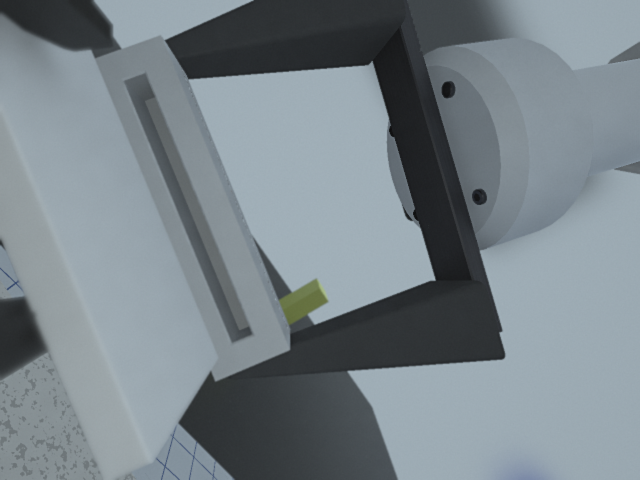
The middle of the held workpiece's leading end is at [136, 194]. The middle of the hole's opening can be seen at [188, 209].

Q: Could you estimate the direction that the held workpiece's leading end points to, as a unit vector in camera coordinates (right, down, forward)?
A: [-0.07, 0.00, 1.00]
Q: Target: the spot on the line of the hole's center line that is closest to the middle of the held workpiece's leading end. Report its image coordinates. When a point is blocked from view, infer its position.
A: [157, 199]
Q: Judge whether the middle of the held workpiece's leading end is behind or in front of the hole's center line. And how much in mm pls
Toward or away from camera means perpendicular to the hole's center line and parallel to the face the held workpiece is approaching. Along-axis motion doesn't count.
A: 3.9 mm behind
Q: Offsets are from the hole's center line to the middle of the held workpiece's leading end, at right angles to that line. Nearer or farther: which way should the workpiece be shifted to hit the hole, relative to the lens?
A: Nearer
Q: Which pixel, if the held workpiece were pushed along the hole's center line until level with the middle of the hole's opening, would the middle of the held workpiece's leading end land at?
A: [172, 205]
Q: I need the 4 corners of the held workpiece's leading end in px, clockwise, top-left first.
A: [52, 27], [78, 18], [218, 357], [194, 367]
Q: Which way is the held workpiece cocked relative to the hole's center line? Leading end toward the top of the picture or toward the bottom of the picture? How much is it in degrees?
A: 0 degrees
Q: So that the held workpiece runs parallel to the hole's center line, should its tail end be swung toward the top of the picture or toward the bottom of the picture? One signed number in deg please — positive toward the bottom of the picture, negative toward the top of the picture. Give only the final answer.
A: 0
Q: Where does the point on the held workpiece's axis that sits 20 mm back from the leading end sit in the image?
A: [77, 176]
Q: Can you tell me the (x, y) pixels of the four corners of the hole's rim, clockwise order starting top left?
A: [122, 80], [144, 72], [252, 334], [231, 343]
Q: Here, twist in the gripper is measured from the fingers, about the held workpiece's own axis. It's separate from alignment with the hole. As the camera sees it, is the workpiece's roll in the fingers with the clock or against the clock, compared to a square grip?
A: against the clock
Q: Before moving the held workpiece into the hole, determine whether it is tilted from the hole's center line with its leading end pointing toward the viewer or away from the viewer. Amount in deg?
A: 0 degrees
